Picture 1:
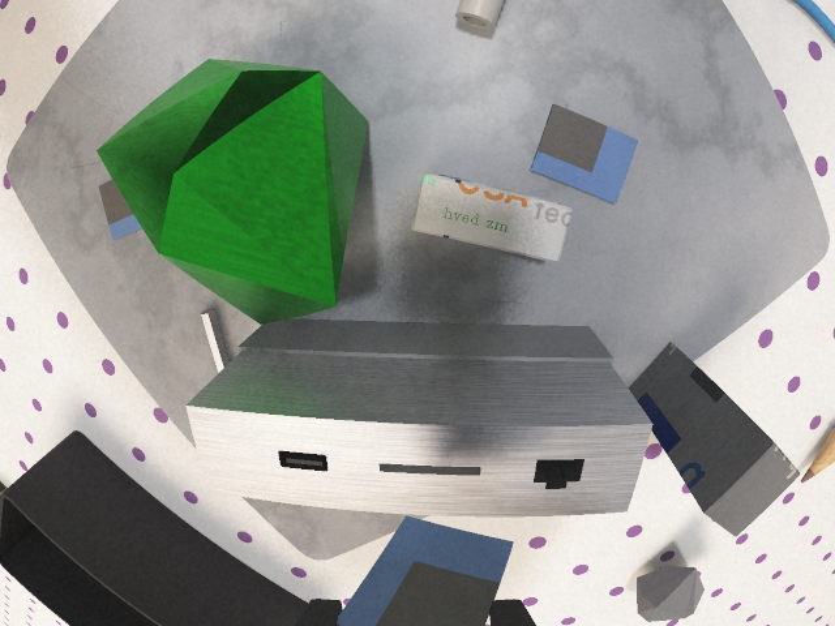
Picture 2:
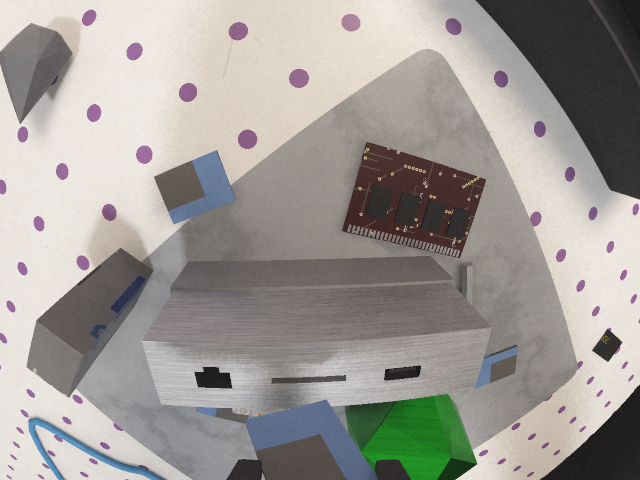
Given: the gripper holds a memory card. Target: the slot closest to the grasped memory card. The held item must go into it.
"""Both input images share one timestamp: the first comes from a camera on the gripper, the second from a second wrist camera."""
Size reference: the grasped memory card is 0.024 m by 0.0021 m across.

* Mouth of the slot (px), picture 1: (429, 470)
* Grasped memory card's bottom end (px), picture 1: (458, 531)
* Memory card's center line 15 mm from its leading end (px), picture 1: (433, 581)
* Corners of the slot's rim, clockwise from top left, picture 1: (379, 463), (480, 467), (480, 475), (379, 471)
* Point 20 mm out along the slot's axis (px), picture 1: (424, 527)
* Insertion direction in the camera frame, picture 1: [0.07, -0.31, 0.95]
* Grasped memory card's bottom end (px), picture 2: (286, 411)
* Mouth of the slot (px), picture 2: (308, 379)
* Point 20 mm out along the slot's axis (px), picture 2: (312, 424)
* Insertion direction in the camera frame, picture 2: [-0.08, -0.31, 0.95]
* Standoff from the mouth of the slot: 0.0177 m
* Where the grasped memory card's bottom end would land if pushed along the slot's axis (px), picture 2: (286, 372)
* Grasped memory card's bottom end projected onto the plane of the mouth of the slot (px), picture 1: (458, 481)
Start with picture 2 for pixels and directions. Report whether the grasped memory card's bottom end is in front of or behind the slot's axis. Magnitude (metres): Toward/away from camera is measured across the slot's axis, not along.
0.0033 m in front
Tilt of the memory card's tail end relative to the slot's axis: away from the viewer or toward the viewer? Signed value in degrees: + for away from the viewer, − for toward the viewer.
0
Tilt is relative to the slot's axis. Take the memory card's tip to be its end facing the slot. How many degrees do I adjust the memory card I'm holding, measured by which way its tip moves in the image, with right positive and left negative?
18°
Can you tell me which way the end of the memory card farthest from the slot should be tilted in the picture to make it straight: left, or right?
Left
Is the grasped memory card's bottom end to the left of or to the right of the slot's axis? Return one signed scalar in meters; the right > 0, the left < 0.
-0.0071
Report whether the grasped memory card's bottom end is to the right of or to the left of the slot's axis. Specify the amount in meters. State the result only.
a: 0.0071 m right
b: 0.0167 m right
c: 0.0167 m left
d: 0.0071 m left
d
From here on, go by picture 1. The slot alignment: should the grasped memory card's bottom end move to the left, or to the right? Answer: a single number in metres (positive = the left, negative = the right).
+0.0071
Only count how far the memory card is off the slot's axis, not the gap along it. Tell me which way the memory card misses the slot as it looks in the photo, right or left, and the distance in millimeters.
Right, 7.1 millimeters
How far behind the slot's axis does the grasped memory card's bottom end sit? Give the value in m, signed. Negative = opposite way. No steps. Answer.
+0.0033
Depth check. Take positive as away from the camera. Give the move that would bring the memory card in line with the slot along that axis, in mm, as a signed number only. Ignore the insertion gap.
-3.3
